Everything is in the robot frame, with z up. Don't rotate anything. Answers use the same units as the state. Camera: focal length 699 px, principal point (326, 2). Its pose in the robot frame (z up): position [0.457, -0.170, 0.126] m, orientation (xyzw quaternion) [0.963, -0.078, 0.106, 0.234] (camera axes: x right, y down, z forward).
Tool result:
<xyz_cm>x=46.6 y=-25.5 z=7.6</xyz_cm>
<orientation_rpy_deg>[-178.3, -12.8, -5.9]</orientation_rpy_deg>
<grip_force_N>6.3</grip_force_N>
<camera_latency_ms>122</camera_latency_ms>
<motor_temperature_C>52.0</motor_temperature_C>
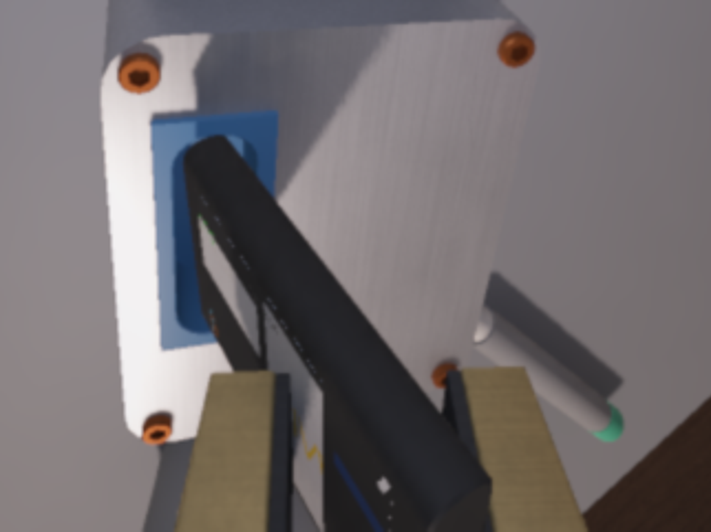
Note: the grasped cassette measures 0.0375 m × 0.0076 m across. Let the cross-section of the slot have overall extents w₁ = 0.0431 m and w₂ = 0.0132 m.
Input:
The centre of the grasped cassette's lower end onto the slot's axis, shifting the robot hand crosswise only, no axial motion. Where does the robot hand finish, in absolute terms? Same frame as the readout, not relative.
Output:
x=46.5 y=-26.2 z=7.6
